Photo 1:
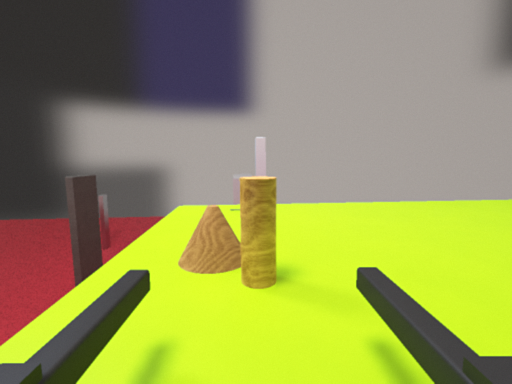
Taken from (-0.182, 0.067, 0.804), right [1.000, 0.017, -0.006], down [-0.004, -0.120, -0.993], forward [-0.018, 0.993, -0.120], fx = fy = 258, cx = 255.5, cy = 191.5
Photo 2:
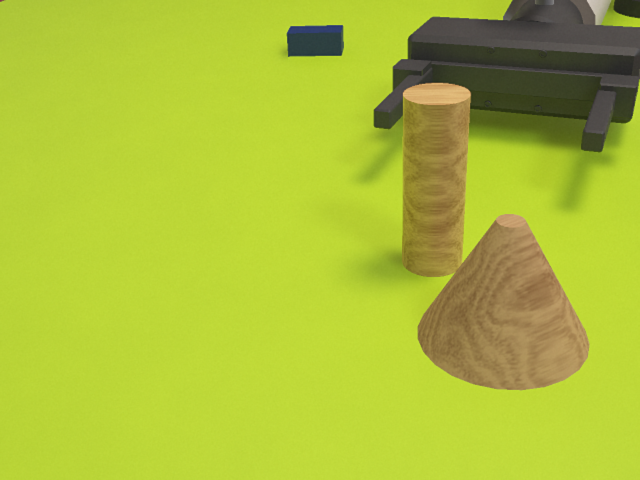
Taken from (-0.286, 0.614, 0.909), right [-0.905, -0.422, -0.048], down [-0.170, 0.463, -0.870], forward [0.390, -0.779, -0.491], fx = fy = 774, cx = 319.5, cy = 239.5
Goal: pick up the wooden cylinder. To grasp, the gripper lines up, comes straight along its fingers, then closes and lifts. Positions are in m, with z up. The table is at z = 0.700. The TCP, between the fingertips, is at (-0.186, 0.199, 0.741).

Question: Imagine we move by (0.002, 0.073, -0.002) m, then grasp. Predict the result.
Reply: A finger catches its edge, and pushes it aside.

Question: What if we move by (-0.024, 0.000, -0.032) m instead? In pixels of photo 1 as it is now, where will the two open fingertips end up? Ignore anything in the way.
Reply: (110, 333) and (309, 331)

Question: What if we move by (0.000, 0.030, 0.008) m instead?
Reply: (170, 246) and (338, 244)
